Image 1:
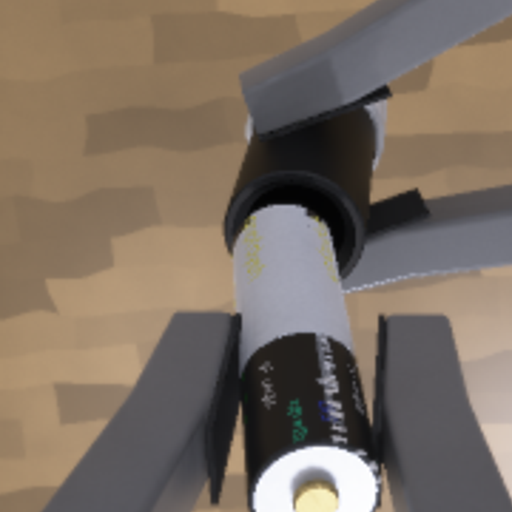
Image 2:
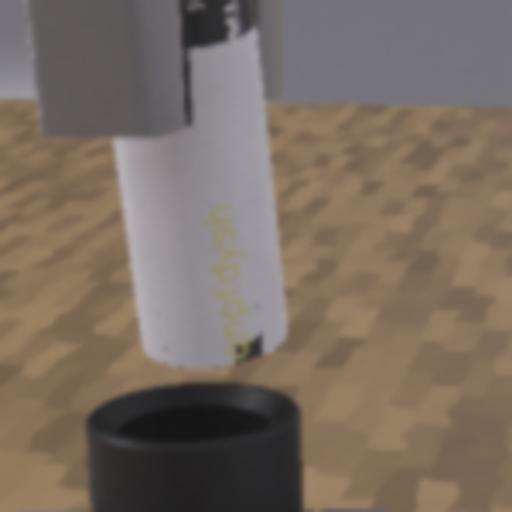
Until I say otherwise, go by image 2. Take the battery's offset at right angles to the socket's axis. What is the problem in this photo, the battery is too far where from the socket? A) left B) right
B
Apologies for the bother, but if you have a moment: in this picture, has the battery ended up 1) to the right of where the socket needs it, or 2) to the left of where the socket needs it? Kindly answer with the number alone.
1
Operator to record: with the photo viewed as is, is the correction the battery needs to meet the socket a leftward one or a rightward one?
Leftward
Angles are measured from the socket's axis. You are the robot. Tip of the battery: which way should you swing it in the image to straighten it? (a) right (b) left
b
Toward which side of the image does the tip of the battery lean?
Right
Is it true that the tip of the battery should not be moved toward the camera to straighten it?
No
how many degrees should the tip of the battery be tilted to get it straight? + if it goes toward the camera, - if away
+10°
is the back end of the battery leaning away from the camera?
no
